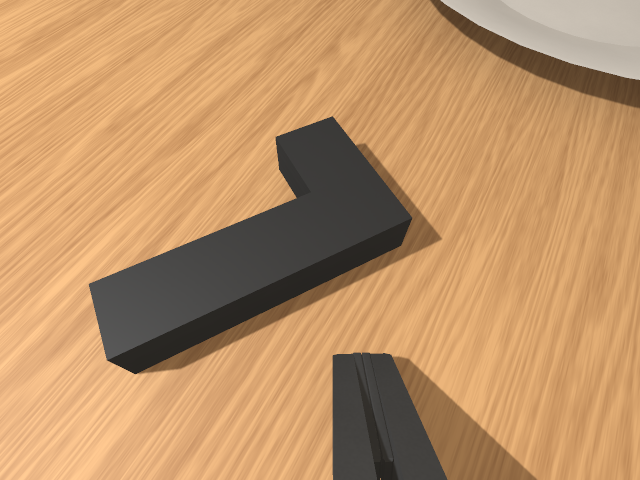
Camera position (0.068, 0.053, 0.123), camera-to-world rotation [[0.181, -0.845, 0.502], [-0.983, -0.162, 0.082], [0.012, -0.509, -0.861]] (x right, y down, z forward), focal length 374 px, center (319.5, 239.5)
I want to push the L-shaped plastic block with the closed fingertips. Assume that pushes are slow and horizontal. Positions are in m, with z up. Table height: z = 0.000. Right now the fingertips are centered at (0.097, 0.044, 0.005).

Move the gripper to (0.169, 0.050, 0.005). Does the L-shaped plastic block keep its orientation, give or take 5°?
No

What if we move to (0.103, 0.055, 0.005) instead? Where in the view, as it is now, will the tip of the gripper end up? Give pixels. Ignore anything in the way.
(330, 334)

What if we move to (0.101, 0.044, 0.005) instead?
(362, 348)
